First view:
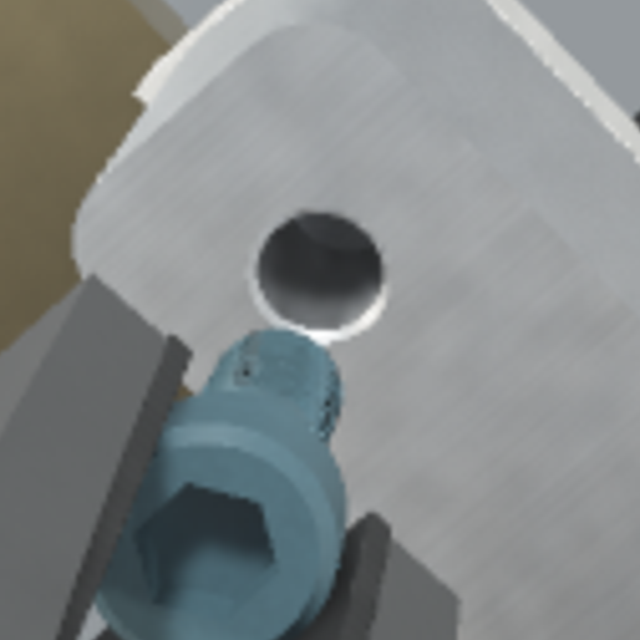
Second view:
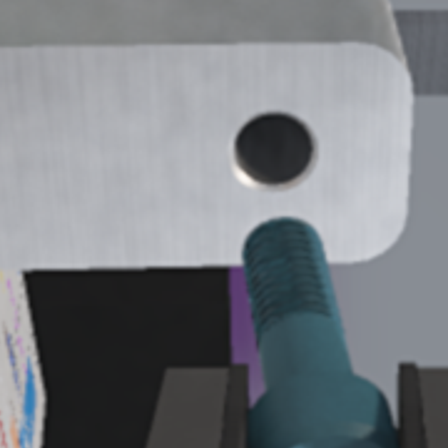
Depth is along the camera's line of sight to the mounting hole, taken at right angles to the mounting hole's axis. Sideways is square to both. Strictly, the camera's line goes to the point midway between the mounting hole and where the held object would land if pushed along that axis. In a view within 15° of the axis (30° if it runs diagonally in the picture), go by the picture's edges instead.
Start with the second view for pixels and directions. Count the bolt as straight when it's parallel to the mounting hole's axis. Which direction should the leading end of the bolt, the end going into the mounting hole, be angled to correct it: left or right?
right

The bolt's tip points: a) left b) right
a

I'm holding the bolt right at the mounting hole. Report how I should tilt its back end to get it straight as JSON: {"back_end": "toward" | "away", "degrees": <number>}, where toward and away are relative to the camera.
{"back_end": "toward", "degrees": 7.2}
